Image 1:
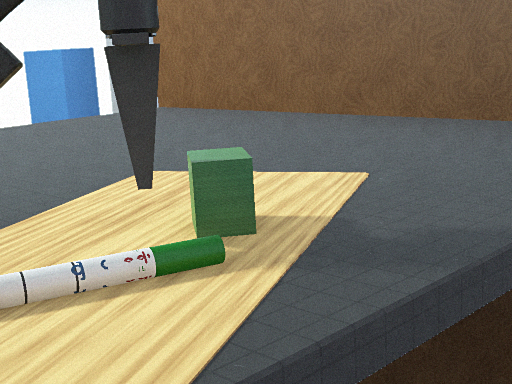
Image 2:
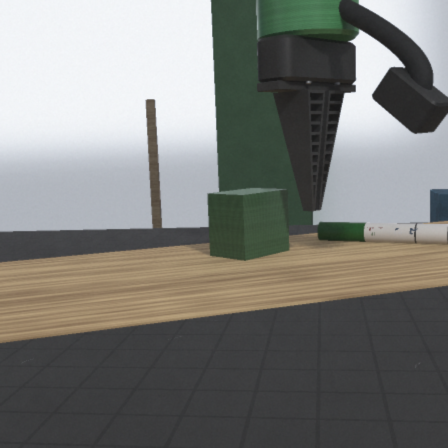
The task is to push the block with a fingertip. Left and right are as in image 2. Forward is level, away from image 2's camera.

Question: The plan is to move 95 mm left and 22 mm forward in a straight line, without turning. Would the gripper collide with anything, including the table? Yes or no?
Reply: Yes
